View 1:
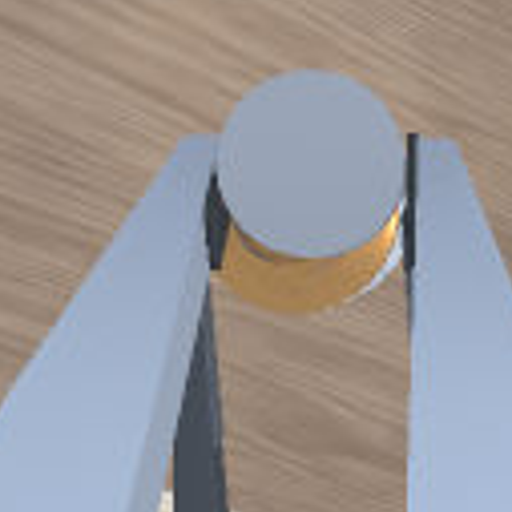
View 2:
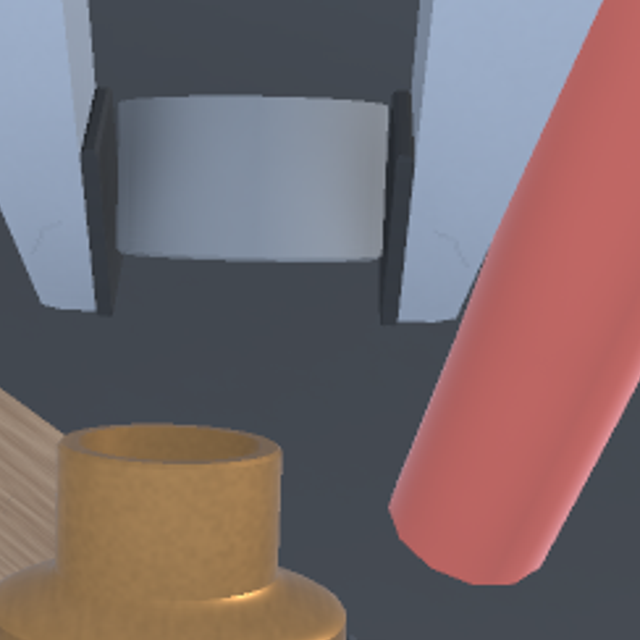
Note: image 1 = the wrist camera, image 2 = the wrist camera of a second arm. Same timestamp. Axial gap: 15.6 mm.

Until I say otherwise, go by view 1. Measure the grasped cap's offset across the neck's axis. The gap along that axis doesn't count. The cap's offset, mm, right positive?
6 mm
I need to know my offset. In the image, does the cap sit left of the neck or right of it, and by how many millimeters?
Right of it, 6 mm
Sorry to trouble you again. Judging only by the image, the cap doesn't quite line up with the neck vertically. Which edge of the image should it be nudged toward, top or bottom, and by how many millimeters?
Bottom, 5 mm
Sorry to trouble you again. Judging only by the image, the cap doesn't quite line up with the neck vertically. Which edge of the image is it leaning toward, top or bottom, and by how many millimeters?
Top, 5 mm
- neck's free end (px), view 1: (286, 209)
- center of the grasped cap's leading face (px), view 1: (319, 169)
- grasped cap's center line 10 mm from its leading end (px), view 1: (312, 164)
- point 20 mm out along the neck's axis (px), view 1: (269, 204)
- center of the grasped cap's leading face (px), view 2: (247, 254)
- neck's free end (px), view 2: (169, 442)
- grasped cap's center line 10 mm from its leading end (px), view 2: (251, 135)
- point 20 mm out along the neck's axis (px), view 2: (175, 201)
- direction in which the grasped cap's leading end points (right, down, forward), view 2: [-0.02, 0.99, 0.11]
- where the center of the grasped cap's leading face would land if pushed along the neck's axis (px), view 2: (241, 435)
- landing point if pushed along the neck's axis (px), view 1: (329, 176)
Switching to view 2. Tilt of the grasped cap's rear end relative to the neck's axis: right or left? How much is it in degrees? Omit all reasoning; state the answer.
0°
